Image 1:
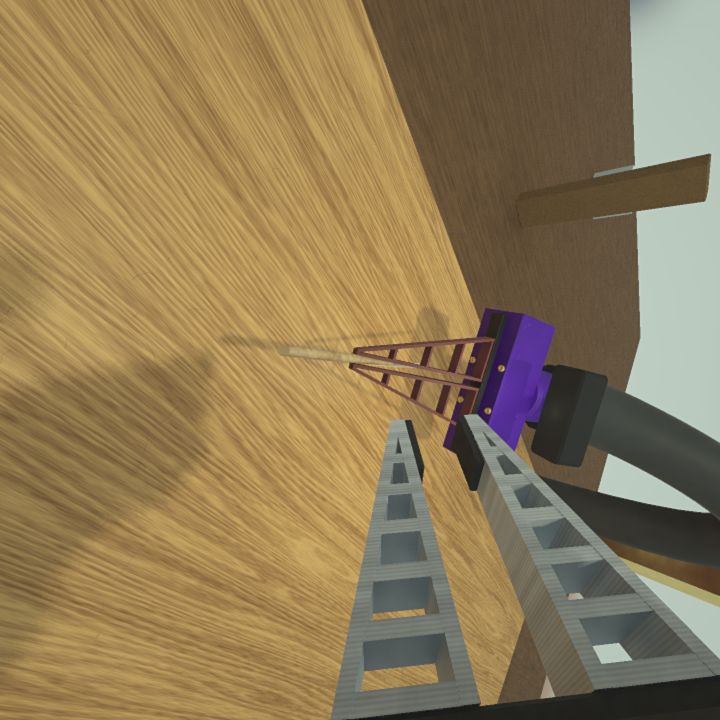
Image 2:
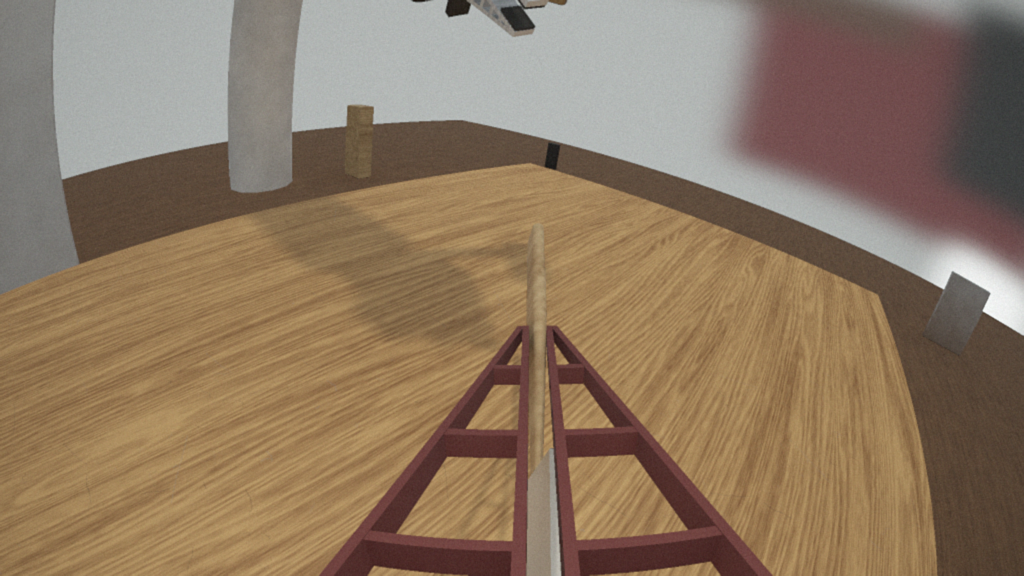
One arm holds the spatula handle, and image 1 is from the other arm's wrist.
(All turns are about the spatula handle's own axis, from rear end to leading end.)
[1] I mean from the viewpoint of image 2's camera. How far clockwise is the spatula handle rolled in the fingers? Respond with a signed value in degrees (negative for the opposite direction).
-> 15
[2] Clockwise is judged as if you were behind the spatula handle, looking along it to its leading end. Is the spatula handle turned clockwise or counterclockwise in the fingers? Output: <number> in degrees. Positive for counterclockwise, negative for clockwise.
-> -15
